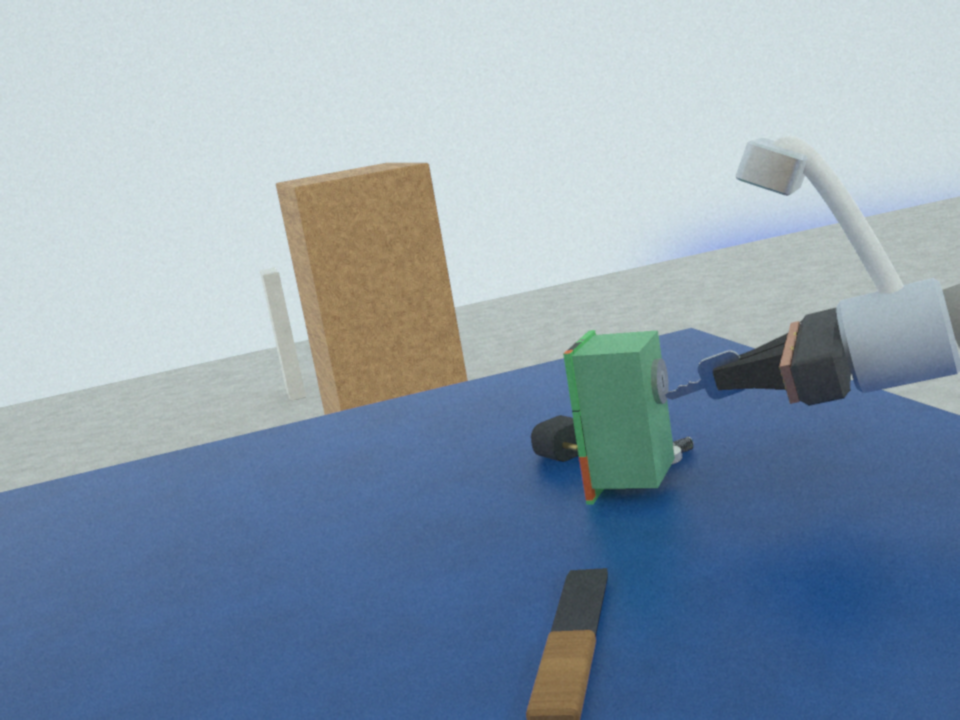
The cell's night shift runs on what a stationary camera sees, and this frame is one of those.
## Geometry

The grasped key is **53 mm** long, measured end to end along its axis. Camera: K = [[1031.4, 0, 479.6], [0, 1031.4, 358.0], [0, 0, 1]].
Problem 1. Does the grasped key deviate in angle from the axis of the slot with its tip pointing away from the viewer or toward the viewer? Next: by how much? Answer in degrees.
3° toward
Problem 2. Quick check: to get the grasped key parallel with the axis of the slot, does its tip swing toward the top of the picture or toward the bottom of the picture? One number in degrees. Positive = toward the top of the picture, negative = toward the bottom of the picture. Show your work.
Tip at [665, 395]
30 mm back along its center line: [709, 380]
If it were straight, that would be at [711, 393]
The difference has a component of 13.6 px toward the top of the picture
At about 1.57 px/mm, that's 13.6 / 1.57 = 8.7 mm
Its back end leans asin(8.7 / 30) = 17° that way, so its tip points toward the bottom of the picture
Answer: 17
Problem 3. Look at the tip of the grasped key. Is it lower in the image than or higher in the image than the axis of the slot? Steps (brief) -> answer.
Tip at [665, 395], slot at [662, 381]
Gap along the axis ≈ 0.5 mm
Pushed straight in, it lands at [664, 395]
Its miss has a component of 14.6 px toward the bottom of the picture
Scale that way ≈ 1.54 px/mm
Offset = 14.6 / 1.54 = 9.5 mm
Answer: Lower
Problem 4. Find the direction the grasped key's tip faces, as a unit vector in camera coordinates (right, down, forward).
[-0.88, 0.35, 0.33]
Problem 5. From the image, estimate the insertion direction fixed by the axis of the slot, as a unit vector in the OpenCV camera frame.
[-0.91, 0.06, 0.41]
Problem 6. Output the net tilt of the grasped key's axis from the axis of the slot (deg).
17
